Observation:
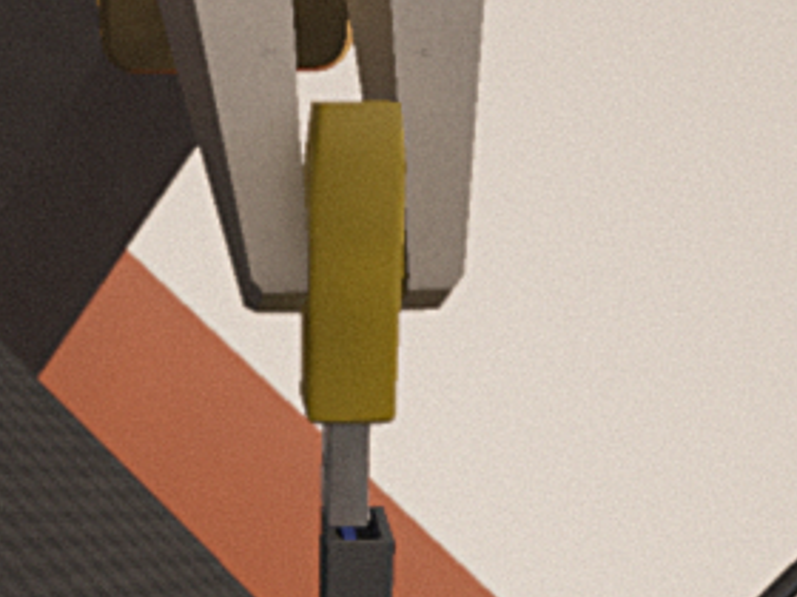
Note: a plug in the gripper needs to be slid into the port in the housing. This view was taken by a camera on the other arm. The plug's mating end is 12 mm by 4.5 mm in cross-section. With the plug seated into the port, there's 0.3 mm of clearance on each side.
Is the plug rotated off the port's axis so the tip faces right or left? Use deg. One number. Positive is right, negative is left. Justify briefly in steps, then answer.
Tip at (343, 513)
30 mm back along its center line: (350, 244)
If it were straight, that would be at (350, 244)
The difference has a component of 0.0 px right
At about 9.31 px/mm, that's 0.0 / 9.31 = 0.0 mm
Its tail end leans asin(0.0 / 30) = 0° that way
Answer: 0
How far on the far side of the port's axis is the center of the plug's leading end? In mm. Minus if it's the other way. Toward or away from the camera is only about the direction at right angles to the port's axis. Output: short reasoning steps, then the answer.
Tip at (343, 513), port at (356, 523)
Gap along the axis ≈ 0.9 mm
Pushed straight in, it lands at (342, 520)
Its miss has a component of 2.5 px away from the camera
Scale that way ≈ 2.44 px/mm
Offset = 2.5 / 2.44 = 1.0 mm
Answer: +1.0
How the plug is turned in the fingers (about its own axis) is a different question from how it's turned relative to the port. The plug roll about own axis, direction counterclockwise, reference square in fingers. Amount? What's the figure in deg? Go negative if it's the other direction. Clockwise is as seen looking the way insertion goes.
-8
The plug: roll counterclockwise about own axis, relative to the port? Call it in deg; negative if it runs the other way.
+1
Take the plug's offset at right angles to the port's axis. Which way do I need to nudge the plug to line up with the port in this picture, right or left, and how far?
Right, 1.5 mm
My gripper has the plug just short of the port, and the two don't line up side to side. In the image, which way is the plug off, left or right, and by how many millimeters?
Left, 1.5 mm
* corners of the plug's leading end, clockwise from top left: (319, 499), (357, 499), (367, 528), (327, 528)
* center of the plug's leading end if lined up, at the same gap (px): (356, 516)
